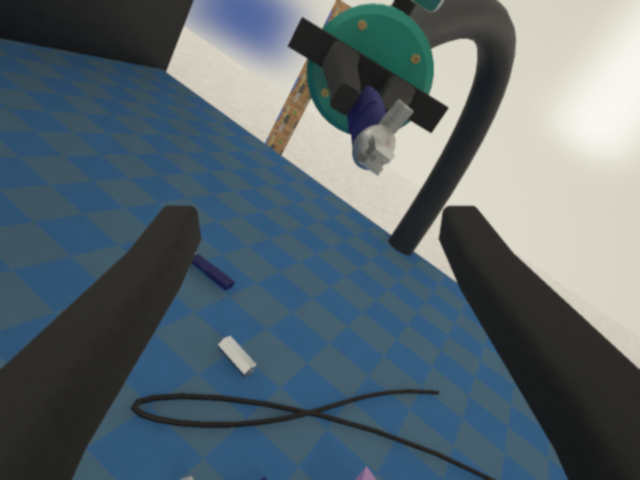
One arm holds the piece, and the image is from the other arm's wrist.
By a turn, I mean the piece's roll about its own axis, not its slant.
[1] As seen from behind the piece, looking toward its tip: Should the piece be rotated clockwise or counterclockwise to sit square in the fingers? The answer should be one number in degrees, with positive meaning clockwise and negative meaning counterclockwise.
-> 8

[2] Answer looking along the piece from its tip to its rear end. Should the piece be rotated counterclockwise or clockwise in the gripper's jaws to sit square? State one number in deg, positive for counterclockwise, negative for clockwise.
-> 8

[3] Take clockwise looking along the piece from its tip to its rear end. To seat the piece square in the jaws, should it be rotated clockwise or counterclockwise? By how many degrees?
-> counterclockwise, 8°

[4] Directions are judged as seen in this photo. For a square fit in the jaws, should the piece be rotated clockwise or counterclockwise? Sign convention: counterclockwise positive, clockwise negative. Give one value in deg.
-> 8
